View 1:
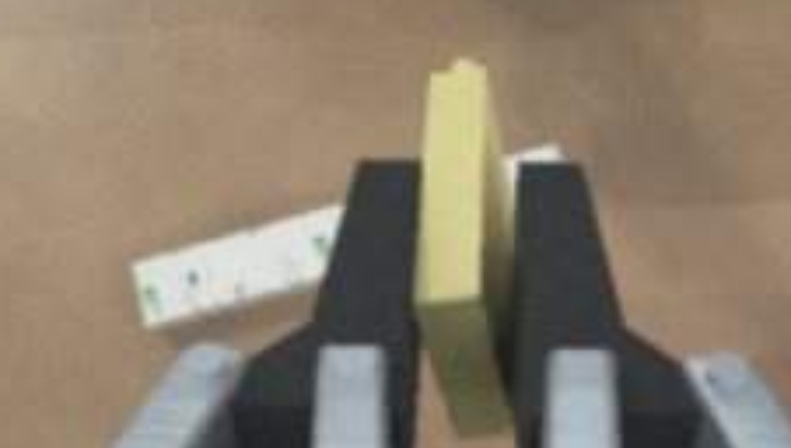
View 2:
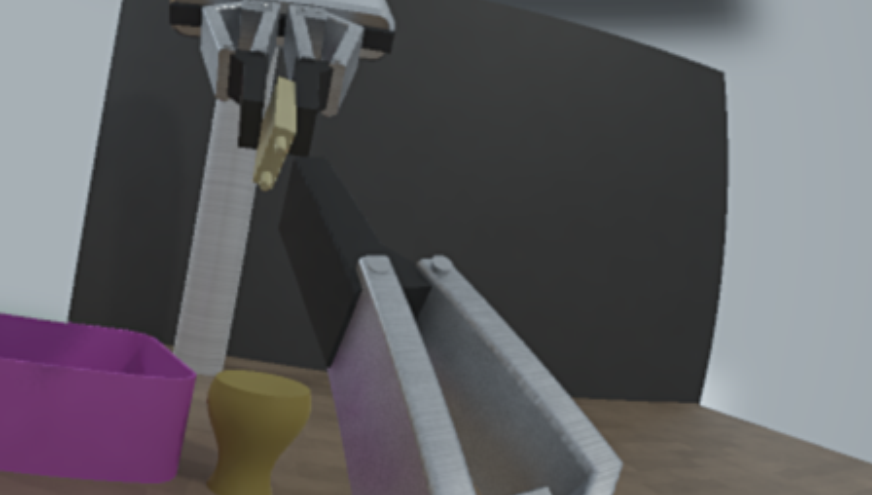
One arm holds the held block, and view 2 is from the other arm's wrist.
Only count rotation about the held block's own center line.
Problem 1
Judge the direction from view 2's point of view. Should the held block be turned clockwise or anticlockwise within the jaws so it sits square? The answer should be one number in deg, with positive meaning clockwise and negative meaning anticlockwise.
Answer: -12
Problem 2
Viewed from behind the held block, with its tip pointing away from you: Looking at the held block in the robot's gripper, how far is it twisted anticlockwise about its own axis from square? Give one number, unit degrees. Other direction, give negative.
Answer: 12
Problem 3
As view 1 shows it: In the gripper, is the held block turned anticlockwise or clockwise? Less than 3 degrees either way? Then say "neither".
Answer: anticlockwise
